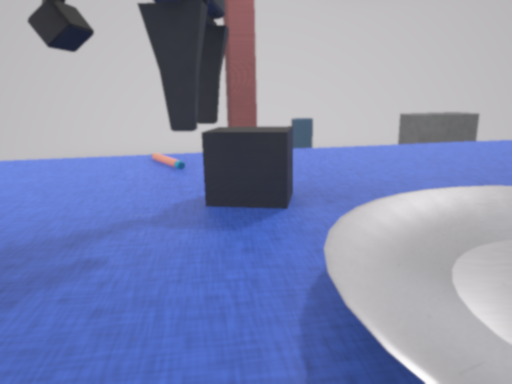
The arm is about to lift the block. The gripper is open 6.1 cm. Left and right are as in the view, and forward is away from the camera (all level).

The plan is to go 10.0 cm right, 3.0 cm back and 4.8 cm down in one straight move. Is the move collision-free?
No.
